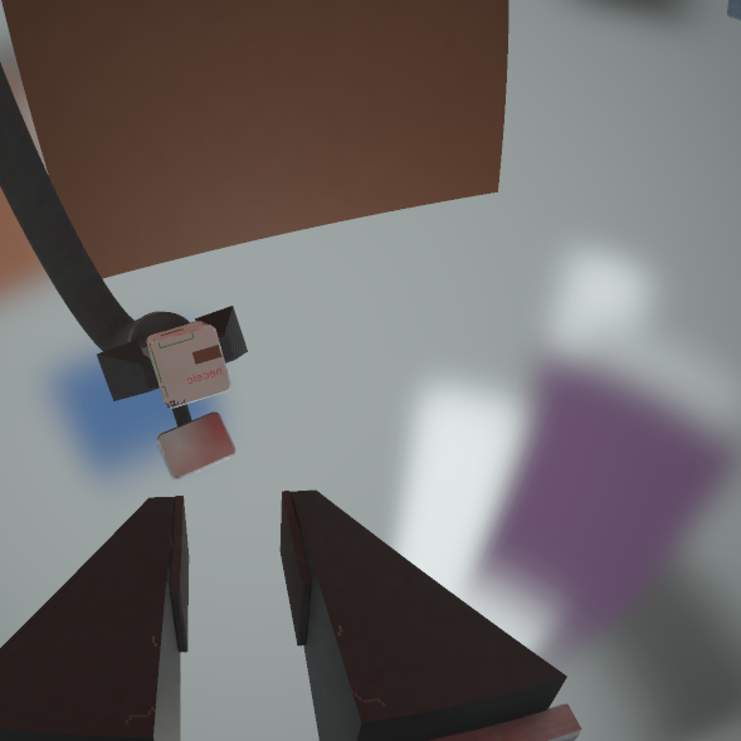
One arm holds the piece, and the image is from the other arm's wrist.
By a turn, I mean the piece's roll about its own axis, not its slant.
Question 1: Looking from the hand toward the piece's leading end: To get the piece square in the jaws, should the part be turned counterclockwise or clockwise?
clockwise
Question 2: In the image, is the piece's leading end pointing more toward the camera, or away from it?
toward
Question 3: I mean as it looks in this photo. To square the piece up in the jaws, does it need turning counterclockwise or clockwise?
counterclockwise
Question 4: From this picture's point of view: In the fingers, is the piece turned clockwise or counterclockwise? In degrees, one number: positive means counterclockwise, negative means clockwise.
-3
